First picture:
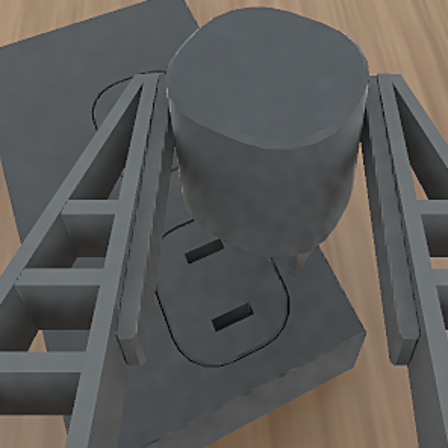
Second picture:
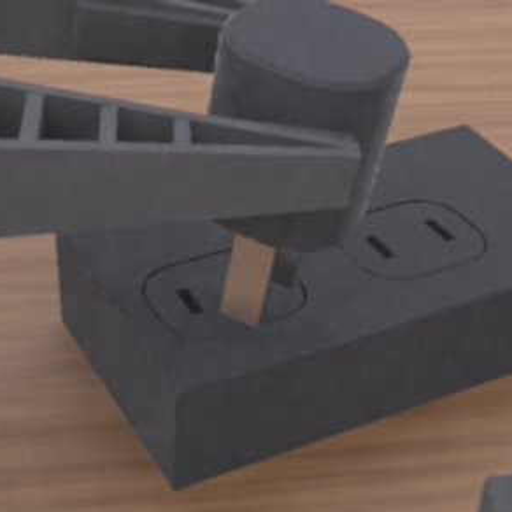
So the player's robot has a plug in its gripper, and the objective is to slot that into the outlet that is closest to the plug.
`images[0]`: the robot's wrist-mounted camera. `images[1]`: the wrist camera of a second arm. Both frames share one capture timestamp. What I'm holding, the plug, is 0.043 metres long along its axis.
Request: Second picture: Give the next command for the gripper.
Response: Swing the plug's top 7 degrees left, pivoting on its bottom. Twist it 36 degrees clockwise, as seen from its top. Move the plug 5.4 mm left and 8.2 mm away from the camera. Then guide it straight in.
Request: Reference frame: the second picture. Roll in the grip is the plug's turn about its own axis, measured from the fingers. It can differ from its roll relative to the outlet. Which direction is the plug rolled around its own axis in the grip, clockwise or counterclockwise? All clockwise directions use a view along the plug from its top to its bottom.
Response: clockwise
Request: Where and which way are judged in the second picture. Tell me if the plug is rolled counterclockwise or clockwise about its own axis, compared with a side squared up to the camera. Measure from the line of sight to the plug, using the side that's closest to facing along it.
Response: clockwise
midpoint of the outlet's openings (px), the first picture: (218, 282)
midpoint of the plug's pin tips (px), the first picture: (267, 246)
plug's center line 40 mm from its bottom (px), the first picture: (267, 84)
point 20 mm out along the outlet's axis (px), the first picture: (211, 233)
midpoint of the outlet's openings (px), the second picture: (224, 291)
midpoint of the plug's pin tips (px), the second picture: (257, 300)
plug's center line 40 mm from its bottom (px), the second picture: (313, 60)
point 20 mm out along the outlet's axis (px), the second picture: (229, 185)
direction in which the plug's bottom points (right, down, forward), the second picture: [-0.16, 0.72, 0.68]
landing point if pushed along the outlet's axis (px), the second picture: (255, 324)
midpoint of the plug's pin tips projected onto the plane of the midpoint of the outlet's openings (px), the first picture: (267, 257)
